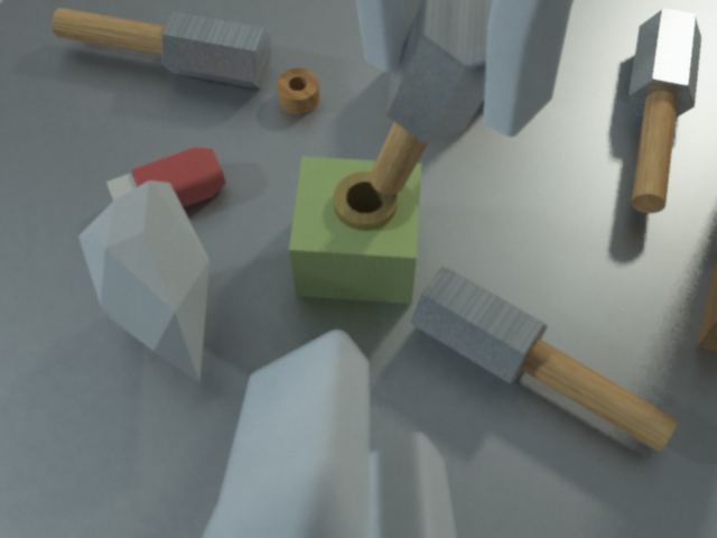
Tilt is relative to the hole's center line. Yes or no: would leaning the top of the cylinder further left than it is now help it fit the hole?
yes
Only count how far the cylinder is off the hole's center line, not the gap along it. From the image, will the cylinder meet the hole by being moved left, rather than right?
Yes
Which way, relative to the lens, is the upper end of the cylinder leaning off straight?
Toward the lens
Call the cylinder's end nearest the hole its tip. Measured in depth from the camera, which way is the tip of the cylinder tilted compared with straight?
Away from the camera
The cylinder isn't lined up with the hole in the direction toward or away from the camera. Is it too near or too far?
Too far
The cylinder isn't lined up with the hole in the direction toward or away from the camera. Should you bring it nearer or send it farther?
Nearer
